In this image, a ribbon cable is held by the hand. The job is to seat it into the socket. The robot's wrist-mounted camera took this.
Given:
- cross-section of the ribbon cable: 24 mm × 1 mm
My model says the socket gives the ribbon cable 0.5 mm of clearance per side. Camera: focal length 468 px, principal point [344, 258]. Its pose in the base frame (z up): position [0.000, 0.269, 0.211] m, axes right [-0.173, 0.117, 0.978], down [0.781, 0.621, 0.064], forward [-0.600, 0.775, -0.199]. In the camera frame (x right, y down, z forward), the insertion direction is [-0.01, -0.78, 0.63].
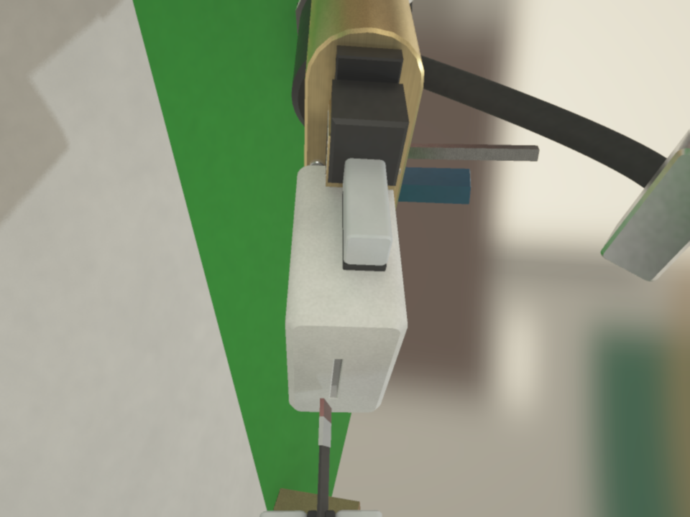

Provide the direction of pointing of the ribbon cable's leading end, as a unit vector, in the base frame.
[-0.96, -0.27, -0.12]
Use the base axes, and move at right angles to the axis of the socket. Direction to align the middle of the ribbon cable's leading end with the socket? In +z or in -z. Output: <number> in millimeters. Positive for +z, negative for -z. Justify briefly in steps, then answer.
Move right ≈ 2.4 mm, along [-0.18, 0.14, 0.97]
Move away from the camera ≈ 5.3 mm, along [0.03, 0.99, -0.14]
z: 2.4 × 0.97 + 5.3 × -0.14 = 1.6 mm
Answer: 1.6
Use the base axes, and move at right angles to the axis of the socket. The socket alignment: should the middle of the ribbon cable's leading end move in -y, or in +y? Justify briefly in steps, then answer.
Move right ≈ 2.4 mm, along [-0.18, 0.14, 0.97]
Move away from the camera ≈ 5.3 mm, along [0.03, 0.99, -0.14]
y: 2.4 × 0.14 + 5.3 × 0.99 = 5.6 mm
Answer: +y
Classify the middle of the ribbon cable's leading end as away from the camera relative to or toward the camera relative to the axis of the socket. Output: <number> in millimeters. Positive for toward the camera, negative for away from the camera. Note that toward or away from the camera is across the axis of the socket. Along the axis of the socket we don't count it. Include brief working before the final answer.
Leading end at [326, 403], socket at [335, 380]
Gap along the axis ≈ 8.6 mm
Pushed straight in, it lands at [326, 372]
Its miss has a component of 8.5 px toward the camera
Scale that way ≈ 1.6 px/mm
Offset = 8.5 / 1.6 = 5.3 mm
Answer: 5.3
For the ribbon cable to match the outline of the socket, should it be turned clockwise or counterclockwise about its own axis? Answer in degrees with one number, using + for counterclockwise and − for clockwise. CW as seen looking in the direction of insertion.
-7
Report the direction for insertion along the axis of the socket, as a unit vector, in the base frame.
[-0.98, 0.00, -0.18]
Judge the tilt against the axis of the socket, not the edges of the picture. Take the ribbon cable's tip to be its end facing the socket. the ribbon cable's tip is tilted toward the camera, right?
yes
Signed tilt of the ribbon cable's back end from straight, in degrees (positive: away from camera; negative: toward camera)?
+16°
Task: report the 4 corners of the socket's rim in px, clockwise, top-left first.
[334, 359], [342, 359], [336, 398], [329, 398]
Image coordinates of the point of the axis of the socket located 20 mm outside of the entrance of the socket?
[335, 457]
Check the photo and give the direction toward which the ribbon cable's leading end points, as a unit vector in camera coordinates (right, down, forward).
[0.02, -0.92, 0.39]
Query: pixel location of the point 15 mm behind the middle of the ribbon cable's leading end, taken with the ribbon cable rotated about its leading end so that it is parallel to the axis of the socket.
[325, 466]
